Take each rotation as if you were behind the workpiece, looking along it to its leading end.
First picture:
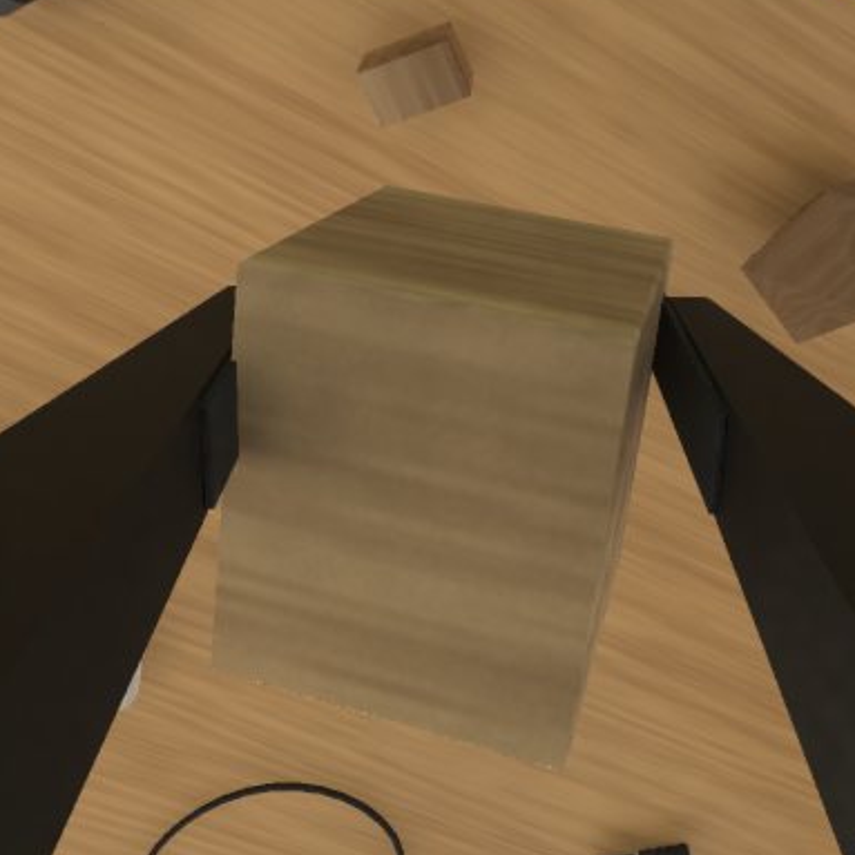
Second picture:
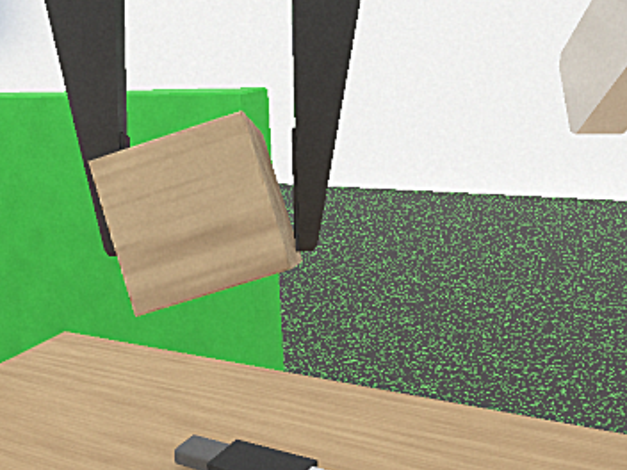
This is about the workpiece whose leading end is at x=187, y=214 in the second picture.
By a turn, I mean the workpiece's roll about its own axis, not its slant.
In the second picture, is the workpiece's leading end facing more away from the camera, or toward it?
Toward
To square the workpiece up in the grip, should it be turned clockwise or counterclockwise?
Counterclockwise
